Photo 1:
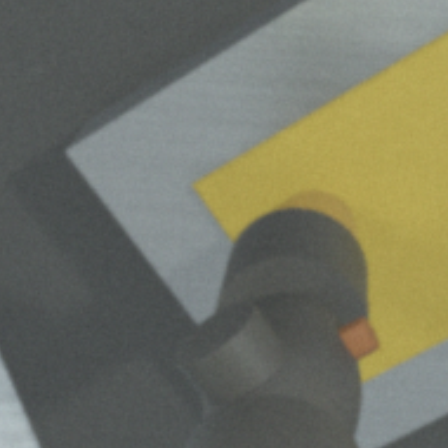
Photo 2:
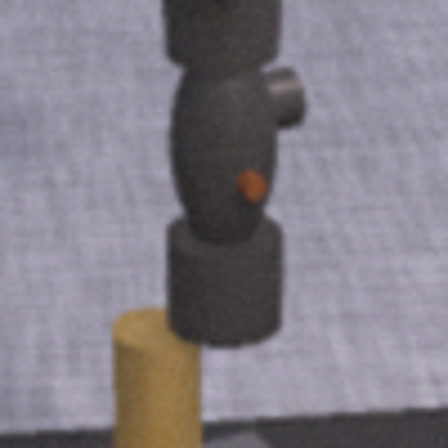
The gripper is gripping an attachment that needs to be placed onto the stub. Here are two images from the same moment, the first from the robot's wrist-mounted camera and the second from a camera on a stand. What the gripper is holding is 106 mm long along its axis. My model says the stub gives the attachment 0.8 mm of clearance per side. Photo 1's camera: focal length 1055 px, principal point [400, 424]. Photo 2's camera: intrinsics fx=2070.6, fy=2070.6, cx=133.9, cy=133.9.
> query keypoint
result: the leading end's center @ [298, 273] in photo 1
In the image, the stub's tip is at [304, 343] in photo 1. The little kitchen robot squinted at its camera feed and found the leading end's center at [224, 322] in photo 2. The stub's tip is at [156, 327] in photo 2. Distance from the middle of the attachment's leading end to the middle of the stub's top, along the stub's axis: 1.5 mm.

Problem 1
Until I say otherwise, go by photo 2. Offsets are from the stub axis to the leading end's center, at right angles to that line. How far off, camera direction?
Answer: 0.9 mm too close to the camera.
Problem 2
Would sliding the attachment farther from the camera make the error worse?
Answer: No
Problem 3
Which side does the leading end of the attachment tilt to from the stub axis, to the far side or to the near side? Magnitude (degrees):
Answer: 0°
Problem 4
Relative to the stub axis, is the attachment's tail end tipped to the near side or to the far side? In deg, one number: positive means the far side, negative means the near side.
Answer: 0
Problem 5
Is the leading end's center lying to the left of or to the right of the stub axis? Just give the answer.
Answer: right
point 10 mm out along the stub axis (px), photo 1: [302, 367]
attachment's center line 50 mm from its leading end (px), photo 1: [281, 408]
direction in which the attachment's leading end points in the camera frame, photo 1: [-0.03, -0.54, 0.84]
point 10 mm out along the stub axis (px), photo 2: [155, 289]
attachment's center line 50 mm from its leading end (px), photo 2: [223, 124]
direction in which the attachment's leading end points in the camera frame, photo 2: [0.02, 0.92, 0.38]
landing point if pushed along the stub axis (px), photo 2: [224, 327]
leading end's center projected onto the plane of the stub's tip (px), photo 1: [298, 270]
